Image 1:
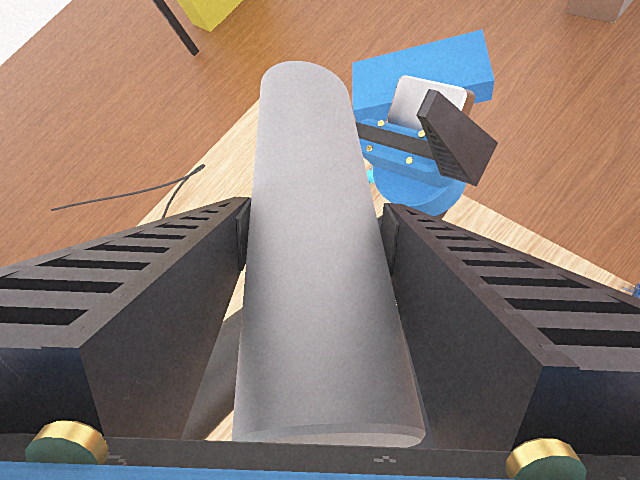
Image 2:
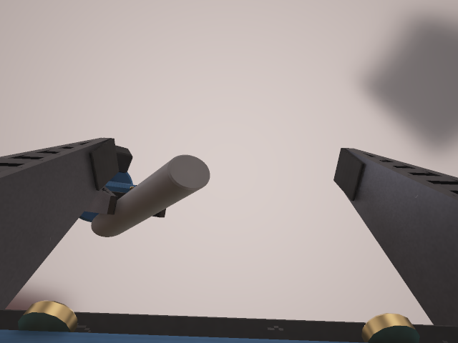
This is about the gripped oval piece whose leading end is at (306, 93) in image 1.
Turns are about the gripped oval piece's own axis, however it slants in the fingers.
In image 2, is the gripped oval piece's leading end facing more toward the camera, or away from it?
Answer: toward
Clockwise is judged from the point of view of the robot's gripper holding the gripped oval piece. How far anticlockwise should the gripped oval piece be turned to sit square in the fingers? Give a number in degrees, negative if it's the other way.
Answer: 19
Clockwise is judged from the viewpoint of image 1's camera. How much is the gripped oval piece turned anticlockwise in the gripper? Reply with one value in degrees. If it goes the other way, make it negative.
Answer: -19
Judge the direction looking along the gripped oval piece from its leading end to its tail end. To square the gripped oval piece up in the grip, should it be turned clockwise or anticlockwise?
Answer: clockwise
